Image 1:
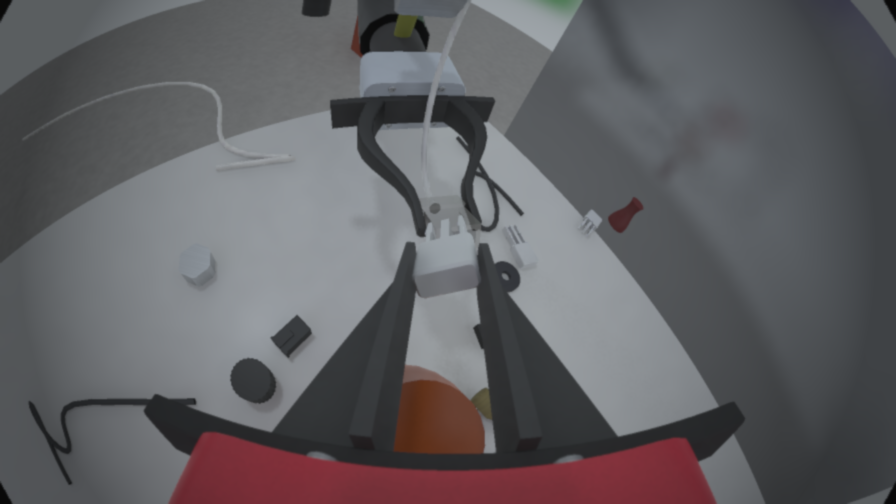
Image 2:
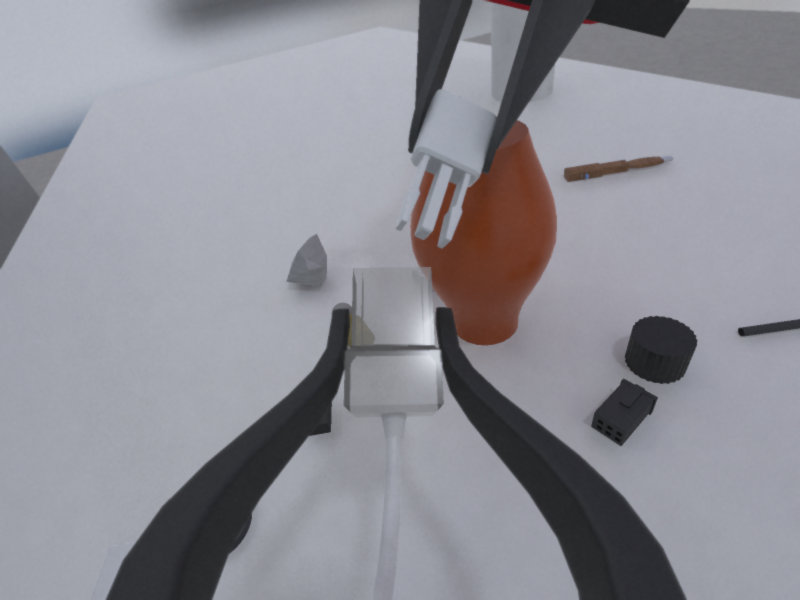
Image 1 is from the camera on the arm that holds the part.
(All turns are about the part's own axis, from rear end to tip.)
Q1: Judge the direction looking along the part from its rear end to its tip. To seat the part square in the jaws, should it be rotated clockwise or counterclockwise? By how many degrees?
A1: 15° clockwise
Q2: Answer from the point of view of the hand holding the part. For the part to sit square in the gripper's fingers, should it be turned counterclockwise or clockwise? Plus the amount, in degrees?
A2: 15° clockwise
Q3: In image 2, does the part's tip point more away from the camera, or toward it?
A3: Toward
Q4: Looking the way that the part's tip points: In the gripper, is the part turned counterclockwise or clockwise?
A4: Counterclockwise
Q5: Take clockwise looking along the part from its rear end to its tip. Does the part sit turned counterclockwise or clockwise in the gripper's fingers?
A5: Counterclockwise
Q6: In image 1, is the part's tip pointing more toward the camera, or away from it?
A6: Away
